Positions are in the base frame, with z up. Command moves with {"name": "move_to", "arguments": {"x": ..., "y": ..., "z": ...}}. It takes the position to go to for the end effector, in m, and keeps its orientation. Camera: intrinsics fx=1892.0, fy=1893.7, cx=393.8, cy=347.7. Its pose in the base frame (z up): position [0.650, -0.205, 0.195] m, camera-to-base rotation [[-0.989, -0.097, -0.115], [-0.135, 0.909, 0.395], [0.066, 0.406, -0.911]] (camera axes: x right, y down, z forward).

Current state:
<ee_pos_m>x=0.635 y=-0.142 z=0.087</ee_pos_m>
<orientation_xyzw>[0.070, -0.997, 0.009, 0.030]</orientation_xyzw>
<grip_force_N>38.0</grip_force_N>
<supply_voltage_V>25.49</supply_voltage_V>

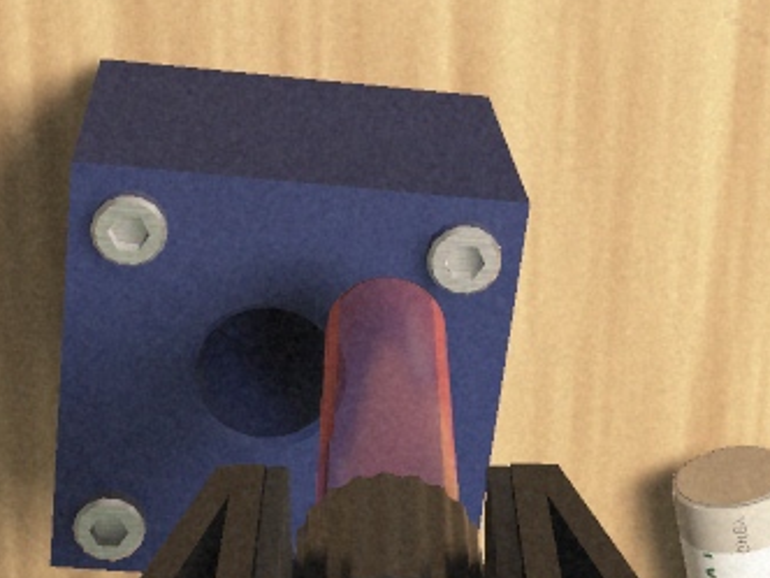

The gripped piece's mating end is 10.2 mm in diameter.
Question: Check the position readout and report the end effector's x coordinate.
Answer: 0.635
